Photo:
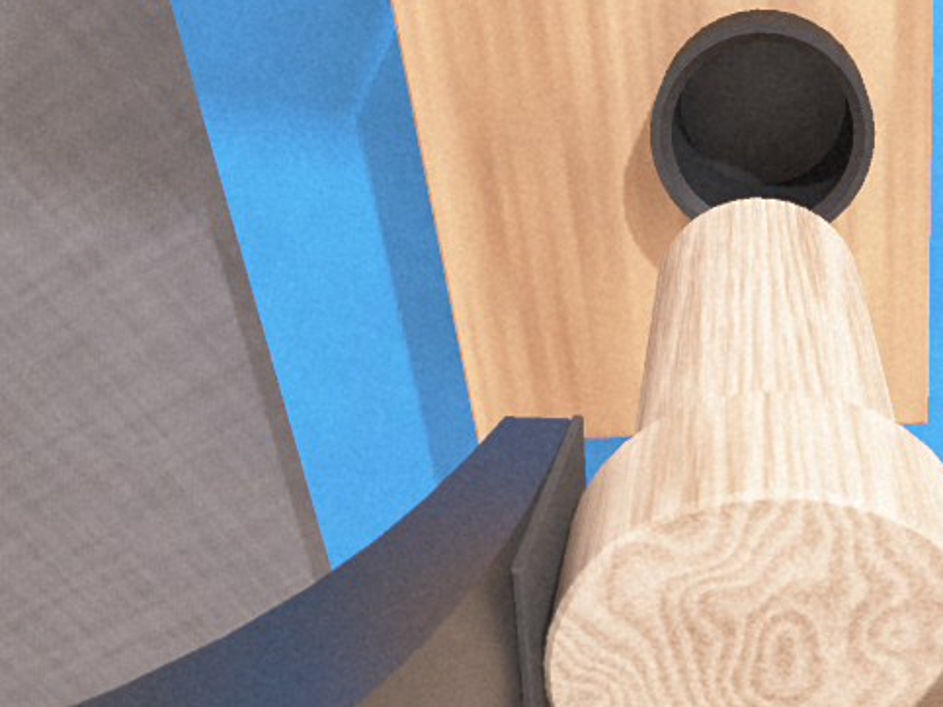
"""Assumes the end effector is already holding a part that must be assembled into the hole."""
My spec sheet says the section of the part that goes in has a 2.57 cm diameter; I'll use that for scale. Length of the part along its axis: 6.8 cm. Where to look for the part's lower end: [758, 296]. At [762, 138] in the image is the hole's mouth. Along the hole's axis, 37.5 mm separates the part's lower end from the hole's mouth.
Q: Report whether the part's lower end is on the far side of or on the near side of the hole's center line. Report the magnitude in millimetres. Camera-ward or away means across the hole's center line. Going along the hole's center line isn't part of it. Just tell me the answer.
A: far side, 10 mm
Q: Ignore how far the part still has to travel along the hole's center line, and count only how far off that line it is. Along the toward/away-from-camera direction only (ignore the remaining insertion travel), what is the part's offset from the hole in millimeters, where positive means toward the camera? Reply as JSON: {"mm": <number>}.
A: {"mm": -10}
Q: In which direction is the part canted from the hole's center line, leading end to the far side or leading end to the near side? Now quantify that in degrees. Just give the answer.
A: near side, 2°
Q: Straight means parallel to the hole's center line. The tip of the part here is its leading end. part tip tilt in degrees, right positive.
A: -2
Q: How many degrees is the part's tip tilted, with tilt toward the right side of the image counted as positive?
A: -2°
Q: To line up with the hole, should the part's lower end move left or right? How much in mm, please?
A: 0 mm
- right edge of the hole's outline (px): [854, 141]
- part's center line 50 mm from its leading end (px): [769, 536]
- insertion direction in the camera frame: [0.00, -0.45, 0.89]
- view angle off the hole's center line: 15°
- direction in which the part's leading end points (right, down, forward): [-0.03, -0.48, 0.87]
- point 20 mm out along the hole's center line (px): [761, 176]
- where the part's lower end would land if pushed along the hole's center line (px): [760, 203]
